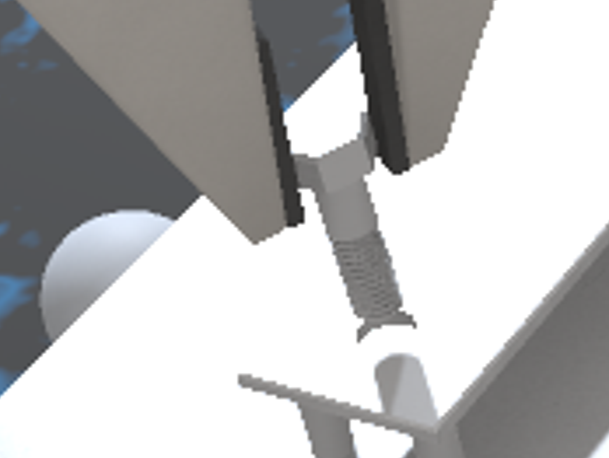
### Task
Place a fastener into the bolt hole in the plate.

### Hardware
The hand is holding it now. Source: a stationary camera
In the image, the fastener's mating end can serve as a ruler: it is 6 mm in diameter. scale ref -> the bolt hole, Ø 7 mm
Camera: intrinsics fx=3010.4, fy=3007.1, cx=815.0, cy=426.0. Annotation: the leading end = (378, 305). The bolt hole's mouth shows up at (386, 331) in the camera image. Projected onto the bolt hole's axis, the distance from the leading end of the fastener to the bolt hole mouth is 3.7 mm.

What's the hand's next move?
It's lined up and straight, so slide it straight in.
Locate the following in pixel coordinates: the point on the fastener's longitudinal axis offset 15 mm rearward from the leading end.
(343, 199)
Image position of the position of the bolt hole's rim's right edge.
(417, 322)
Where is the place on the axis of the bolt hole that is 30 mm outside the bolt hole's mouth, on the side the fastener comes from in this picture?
(322, 111)
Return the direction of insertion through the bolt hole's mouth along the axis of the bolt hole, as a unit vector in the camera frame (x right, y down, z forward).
[0.12, 0.73, 0.67]
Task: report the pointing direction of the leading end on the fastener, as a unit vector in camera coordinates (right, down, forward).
[0.15, 0.72, 0.68]
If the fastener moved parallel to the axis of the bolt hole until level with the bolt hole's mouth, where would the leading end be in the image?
(386, 331)
